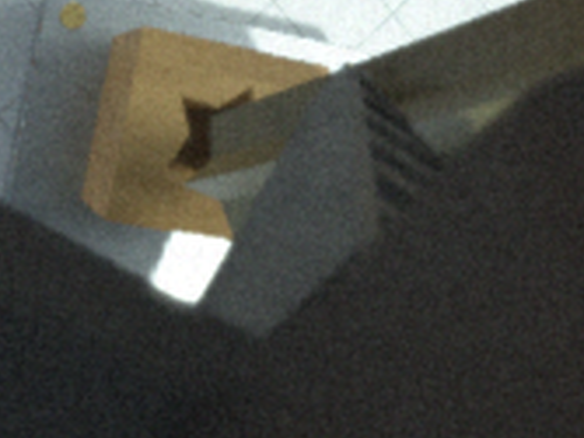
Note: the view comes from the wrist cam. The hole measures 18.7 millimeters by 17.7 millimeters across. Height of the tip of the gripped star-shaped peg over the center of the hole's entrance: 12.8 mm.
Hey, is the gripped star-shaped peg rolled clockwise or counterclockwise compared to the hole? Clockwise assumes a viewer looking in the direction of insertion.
clockwise
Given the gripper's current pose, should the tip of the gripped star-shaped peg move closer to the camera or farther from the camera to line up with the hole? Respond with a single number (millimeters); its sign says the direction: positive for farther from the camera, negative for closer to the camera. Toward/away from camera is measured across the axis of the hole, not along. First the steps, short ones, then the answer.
Leading end at [237, 175], hole at [222, 141]
Gap along the axis ≈ 12.8 mm
Pushed straight in, it lands at [214, 168]
Its miss has a component of 0.7 px closer to the camera
Scale that way ≈ 6.06 px/mm
Offset = 0.7 / 6.06 = 0.1 mm
=> 0.1
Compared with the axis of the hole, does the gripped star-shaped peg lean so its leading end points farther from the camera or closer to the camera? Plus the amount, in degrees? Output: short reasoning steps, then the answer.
Leading end at [237, 175]
30 mm back along its center line: [371, 141]
If it were straight, that would be at [311, 198]
The difference has a component of 50.5 px farther from the camera
At about 7.78 px/mm, that's 50.5 / 7.78 = 6.5 mm
Its rear end leans asin(6.5 / 30) = 13° that way, so its leading end points closer to the camera
=> 13° closer
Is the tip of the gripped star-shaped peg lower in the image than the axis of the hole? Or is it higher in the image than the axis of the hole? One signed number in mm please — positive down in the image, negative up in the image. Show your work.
Leading end at [237, 175], hole at [222, 141]
Gap along the axis ≈ 12.8 mm
Pushed straight in, it lands at [214, 168]
Its miss has a component of 27.9 px down in the image
Scale that way ≈ 6.34 px/mm
Offset = 27.9 / 6.34 = 4.4 mm
=> 4.4
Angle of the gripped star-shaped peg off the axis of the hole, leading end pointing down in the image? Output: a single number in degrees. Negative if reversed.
16
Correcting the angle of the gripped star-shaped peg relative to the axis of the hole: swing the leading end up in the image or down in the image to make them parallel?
up
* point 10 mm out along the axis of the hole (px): [240, 145]
